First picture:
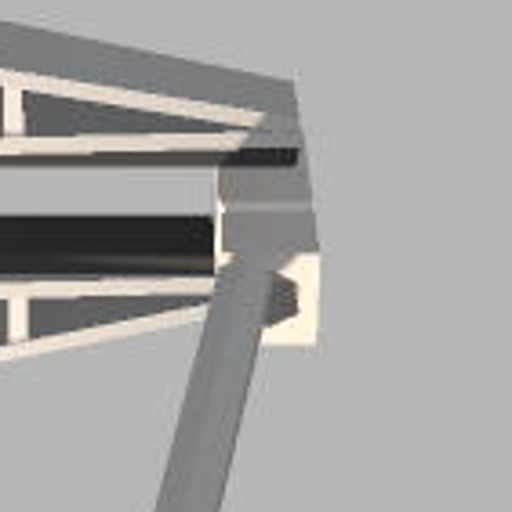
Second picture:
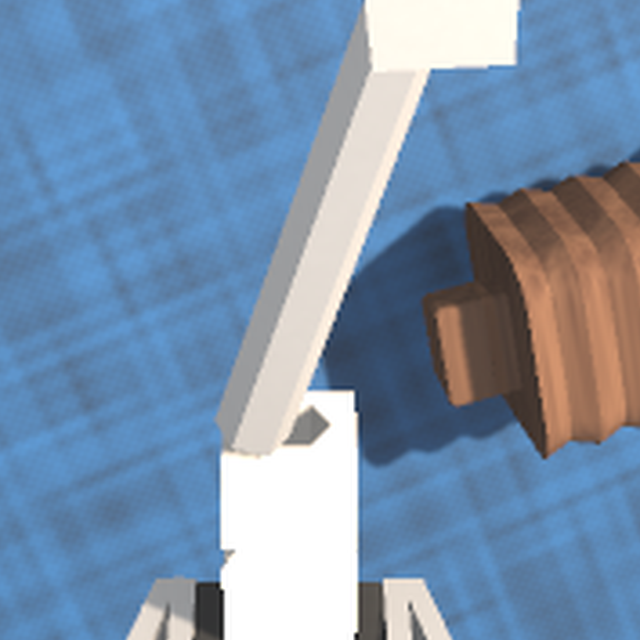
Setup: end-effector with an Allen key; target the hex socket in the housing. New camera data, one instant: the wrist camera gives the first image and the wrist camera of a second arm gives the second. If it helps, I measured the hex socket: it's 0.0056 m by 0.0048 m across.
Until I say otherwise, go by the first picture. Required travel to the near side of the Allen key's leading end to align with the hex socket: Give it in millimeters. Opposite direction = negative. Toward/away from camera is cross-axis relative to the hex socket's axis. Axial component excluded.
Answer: -2.7
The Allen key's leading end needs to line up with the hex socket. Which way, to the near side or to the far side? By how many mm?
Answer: far side, 2.7 mm
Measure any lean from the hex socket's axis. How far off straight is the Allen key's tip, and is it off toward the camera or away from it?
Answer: 14°, toward the camera
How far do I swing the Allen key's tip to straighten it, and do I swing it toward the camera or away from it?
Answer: 14°, away from the camera
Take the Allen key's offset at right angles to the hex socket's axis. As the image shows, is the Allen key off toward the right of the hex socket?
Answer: No
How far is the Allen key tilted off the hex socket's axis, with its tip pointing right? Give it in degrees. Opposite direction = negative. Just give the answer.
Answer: +14
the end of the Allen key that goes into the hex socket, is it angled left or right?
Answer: right
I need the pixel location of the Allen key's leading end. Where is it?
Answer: (245, 277)
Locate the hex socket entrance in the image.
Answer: (269, 298)
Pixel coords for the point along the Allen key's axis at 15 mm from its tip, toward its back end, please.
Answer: (210, 418)
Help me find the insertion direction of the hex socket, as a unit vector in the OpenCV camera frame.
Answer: [0.04, -0.42, 0.91]
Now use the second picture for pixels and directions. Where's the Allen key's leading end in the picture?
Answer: (250, 431)
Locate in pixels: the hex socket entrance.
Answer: (289, 424)
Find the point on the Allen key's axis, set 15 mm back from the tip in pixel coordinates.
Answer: (313, 261)
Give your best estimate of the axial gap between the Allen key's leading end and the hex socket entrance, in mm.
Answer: 0.8 mm
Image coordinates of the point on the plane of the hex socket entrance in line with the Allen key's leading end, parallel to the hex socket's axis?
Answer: (250, 441)
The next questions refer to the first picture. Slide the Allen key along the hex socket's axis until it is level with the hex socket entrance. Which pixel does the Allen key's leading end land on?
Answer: (245, 272)
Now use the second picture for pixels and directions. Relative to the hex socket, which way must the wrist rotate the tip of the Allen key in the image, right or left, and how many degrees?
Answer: Right, 15 degrees
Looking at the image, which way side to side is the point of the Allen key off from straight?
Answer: Left
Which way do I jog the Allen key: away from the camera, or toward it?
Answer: away
